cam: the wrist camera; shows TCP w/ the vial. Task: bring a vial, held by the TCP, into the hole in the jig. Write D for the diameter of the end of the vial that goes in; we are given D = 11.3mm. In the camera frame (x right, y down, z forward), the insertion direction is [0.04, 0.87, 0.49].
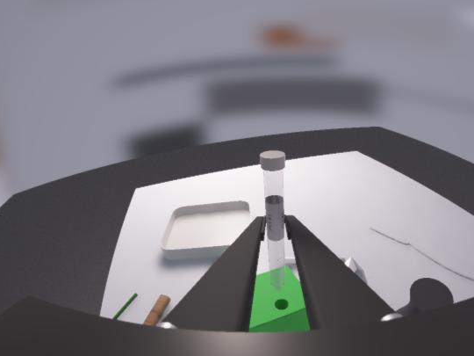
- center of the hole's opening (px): [281, 304]
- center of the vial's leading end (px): [277, 289]
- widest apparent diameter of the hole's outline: 14 px
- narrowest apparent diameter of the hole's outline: 11 px
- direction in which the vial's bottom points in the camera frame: [0.04, 0.87, 0.50]
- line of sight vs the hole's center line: 37°
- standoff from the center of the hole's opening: 33.0 mm
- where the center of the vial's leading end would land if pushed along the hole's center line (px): [278, 312]
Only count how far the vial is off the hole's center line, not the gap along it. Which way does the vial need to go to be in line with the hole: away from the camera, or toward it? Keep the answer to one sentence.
It needs to go away from the camera.
